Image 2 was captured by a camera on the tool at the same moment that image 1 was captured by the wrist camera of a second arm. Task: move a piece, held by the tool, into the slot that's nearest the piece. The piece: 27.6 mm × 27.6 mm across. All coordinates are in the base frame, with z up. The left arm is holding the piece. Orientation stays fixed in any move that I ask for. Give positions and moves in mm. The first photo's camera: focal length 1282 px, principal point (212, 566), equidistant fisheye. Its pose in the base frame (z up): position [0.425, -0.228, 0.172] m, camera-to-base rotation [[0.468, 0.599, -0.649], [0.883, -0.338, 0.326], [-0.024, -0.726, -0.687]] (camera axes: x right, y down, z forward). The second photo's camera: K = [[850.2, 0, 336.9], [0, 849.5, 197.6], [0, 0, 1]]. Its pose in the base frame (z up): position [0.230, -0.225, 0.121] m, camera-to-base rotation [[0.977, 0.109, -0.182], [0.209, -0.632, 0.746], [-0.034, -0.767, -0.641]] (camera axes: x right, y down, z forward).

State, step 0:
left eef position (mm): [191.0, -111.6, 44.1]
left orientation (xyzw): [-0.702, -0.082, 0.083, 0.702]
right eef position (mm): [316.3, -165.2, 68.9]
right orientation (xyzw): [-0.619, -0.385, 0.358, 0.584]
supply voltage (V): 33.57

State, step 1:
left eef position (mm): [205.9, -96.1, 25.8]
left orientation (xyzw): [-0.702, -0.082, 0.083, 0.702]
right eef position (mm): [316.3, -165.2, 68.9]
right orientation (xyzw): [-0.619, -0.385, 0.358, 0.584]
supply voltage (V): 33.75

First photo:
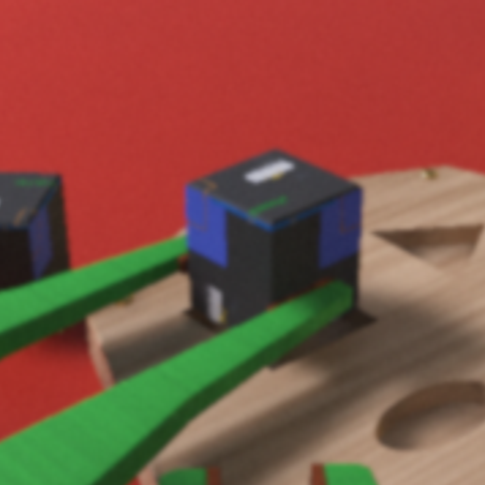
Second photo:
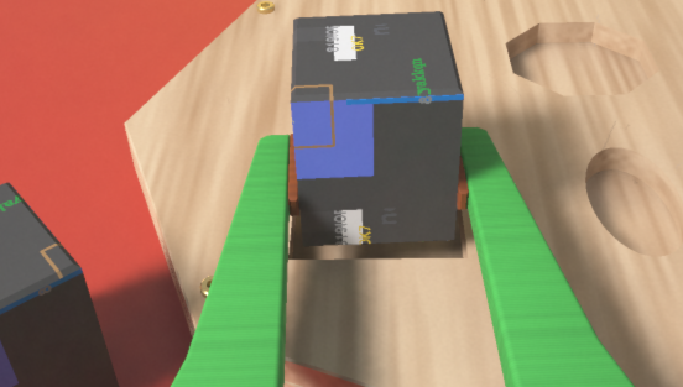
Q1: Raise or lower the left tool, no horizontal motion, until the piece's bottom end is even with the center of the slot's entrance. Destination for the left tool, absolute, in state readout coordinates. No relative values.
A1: [205.9, -96.1, 23.9]
